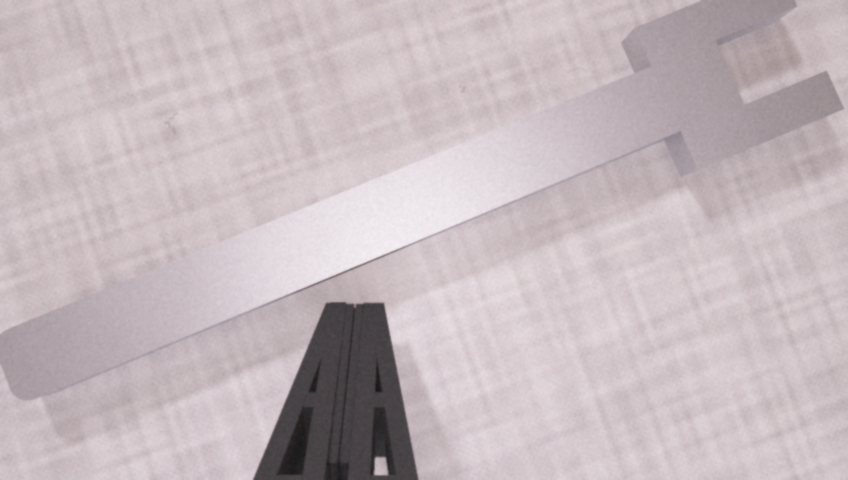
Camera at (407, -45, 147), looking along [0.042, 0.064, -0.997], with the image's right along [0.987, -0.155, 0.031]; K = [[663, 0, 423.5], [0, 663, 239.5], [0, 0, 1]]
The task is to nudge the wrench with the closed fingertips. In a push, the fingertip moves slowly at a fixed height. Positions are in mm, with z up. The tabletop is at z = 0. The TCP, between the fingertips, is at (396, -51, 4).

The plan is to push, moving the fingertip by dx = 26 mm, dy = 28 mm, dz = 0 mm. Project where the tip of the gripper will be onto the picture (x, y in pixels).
(456, 176)

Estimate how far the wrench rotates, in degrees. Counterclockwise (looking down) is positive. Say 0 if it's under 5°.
-10
